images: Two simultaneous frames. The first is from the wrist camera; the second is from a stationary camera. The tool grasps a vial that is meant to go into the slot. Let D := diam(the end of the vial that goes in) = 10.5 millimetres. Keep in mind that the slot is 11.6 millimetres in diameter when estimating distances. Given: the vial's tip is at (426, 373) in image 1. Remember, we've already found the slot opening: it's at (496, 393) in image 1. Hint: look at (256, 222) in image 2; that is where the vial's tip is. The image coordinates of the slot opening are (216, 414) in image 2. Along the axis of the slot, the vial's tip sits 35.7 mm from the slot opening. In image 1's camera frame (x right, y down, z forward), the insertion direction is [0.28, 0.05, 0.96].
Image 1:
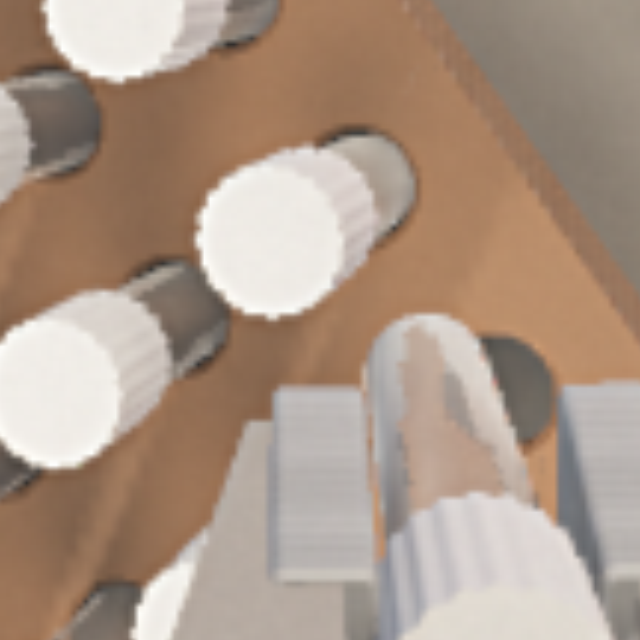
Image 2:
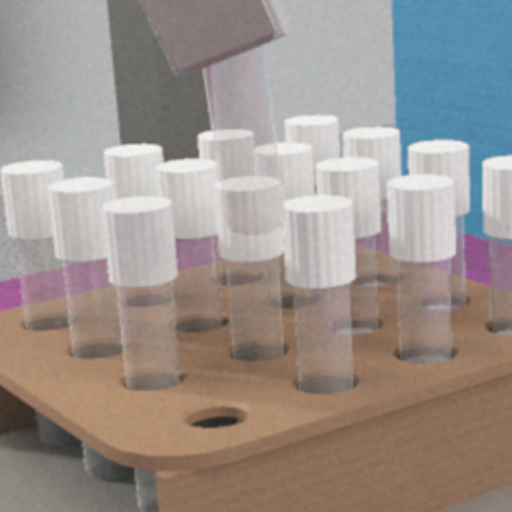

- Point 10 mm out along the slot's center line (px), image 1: (481, 417)
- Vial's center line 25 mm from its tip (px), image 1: (449, 470)
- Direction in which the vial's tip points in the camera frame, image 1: [0.03, 0.00, 1.00]
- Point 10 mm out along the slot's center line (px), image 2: (212, 363)
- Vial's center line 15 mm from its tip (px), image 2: (245, 145)
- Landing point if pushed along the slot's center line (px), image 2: (269, 410)
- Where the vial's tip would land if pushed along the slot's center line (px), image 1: (490, 296)

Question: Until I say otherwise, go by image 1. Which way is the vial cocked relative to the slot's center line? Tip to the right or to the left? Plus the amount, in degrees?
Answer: Left, 14.1°

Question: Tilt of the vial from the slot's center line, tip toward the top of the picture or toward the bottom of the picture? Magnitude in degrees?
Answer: Up, 2.9°

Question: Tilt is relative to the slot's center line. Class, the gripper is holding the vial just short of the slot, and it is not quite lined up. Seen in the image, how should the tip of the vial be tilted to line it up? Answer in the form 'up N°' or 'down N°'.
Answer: down 2.9°

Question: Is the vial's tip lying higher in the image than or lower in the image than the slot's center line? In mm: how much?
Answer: Higher, 9.7 mm
